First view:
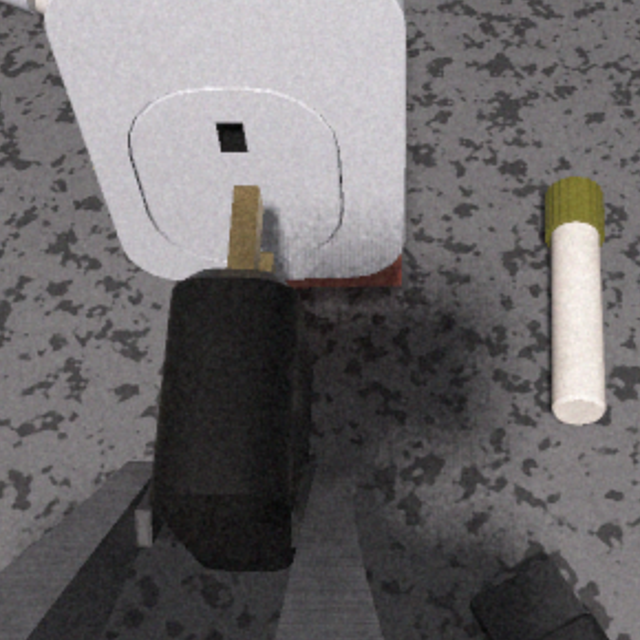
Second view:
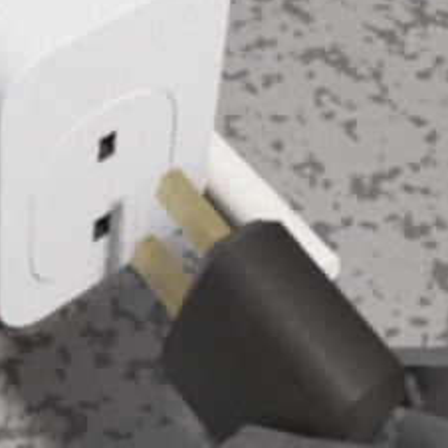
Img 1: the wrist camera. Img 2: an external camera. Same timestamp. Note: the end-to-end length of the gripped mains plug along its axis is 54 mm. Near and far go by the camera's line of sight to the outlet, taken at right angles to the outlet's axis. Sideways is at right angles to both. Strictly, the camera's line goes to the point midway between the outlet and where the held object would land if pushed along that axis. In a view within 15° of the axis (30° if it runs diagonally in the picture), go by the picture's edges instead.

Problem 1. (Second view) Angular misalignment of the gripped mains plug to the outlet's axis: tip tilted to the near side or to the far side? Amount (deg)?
near side, 9 degrees

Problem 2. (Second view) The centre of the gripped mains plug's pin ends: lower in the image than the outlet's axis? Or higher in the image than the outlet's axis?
higher

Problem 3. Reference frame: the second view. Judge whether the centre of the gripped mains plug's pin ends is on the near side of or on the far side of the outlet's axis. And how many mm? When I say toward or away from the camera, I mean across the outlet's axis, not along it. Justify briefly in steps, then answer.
The second view: tip at (152, 213), outlet at (104, 188)
The first view: tip at (256, 228), outlet at (240, 183)
Let g be the gap along the axis, d the offset away from the second view's camera, and s the offset downward in the second view
s ≈ -2.6 mm
In the second view it looks 9.6 mm out along the axis: 0.87 g + 0.5 d = 9.6
In the first view it looks 3.2 mm across the axis (right is positive): 0.67 d - 0.74 s = 3.2
Solving: g = 9.9 mm, d = 1.9 mm
So: far side, 1.9 mm

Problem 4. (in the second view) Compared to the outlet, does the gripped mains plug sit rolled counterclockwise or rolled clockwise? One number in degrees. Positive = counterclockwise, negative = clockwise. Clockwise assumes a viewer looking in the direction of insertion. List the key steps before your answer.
Across its tip, its midline runs from (143, 217) to (160, 208)
Matched to the outlet, that would run from (143, 218) to (160, 208)
So it's rolled about 1° clockwise
So: -1

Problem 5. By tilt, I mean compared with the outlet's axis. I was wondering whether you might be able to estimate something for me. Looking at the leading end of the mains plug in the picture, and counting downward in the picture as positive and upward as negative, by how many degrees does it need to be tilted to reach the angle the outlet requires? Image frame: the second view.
+8°

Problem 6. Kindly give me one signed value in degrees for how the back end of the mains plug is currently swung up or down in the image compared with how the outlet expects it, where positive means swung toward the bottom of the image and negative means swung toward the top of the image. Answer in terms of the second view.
+8°

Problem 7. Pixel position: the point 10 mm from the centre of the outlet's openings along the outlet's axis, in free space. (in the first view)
(237, 227)

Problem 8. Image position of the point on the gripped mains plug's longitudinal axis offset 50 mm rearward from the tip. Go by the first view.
(234, 521)

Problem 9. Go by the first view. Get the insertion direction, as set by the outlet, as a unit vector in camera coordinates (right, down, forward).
[-0.04, -0.83, 0.55]

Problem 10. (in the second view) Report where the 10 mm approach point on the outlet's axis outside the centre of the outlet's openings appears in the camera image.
(138, 220)

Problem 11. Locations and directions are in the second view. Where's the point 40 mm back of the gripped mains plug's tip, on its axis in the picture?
(292, 389)

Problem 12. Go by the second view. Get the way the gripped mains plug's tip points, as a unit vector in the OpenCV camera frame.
[-0.59, -0.64, 0.50]

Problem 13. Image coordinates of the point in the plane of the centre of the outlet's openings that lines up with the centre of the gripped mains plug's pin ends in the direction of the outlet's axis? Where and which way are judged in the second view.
(117, 180)

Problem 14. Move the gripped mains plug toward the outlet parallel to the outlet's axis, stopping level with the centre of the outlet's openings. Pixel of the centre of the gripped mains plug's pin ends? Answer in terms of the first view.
(259, 184)
